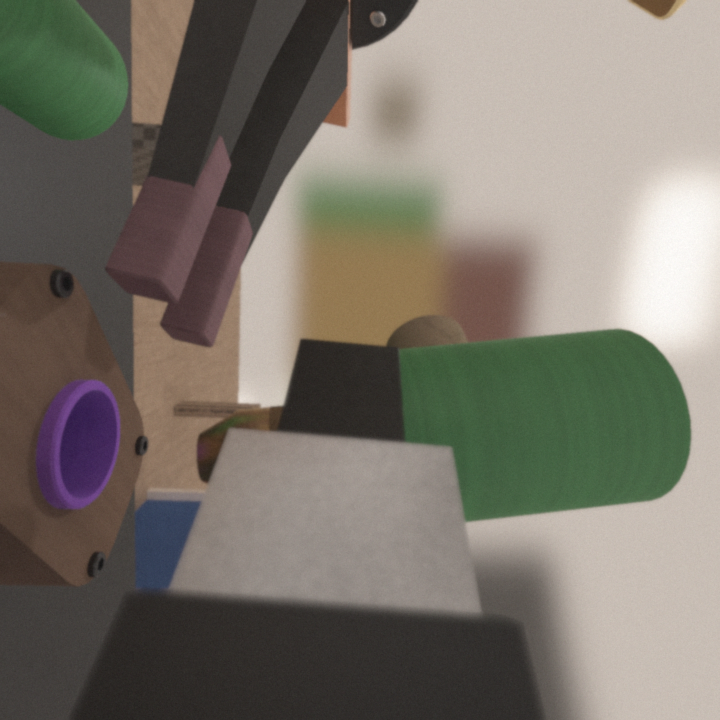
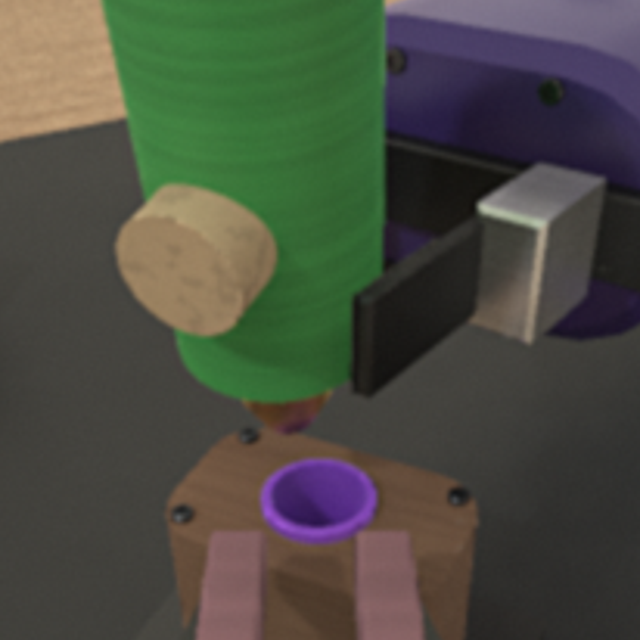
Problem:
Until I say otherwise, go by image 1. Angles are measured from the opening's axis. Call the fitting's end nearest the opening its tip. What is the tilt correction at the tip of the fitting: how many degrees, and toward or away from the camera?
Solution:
3° away from the camera

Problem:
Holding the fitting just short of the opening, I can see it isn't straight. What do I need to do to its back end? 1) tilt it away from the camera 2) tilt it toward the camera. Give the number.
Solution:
2

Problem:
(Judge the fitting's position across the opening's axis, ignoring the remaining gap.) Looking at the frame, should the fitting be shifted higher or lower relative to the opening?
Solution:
Higher

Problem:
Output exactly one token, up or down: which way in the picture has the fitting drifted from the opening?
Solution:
down

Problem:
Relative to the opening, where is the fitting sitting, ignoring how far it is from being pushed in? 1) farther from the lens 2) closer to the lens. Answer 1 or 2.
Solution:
1

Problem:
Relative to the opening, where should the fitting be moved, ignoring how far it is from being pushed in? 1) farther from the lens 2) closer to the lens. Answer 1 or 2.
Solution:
2

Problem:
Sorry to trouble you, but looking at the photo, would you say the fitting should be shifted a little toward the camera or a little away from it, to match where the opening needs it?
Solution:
toward

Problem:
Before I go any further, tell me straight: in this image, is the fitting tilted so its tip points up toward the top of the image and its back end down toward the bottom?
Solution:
No

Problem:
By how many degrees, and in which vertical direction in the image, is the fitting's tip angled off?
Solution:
8° down

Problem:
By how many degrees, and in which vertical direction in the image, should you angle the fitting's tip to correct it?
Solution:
8° up
